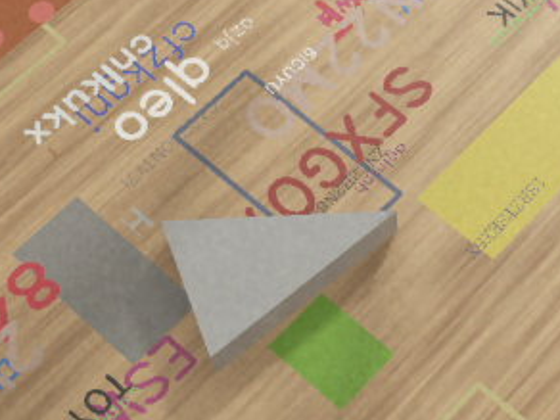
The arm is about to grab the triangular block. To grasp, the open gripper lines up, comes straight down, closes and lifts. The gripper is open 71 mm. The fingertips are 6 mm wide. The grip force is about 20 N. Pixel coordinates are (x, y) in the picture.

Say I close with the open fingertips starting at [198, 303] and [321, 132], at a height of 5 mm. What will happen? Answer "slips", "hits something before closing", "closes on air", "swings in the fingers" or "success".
hits something before closing
